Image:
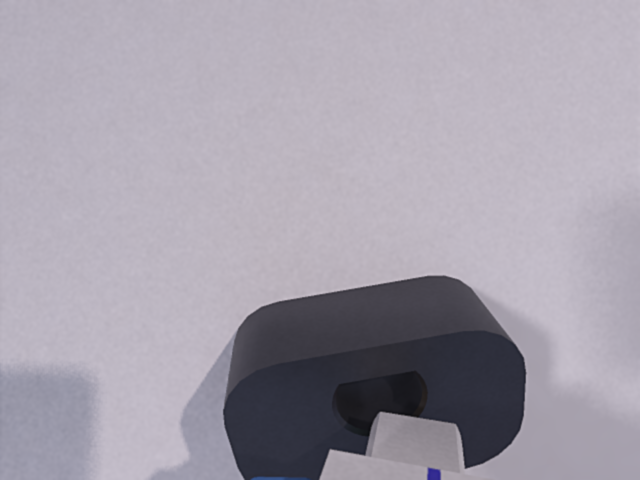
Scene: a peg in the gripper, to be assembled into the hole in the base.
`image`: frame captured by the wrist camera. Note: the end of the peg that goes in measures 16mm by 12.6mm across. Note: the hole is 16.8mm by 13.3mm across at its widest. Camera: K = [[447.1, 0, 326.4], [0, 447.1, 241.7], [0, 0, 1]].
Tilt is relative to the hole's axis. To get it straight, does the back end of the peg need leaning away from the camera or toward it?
Away from the camera

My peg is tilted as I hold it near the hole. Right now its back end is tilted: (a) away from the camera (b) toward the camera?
b

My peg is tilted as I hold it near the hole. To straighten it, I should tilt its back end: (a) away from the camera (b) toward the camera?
a

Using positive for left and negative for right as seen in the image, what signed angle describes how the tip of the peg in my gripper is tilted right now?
-13°

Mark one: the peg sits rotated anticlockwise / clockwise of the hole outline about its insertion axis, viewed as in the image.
clockwise

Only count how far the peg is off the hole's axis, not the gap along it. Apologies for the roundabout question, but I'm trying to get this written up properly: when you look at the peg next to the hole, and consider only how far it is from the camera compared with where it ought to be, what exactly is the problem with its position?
It's too far from the camera

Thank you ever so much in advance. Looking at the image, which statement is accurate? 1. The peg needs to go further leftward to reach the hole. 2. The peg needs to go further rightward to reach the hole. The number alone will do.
1

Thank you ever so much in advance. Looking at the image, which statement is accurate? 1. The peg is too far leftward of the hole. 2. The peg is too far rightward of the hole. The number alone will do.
2
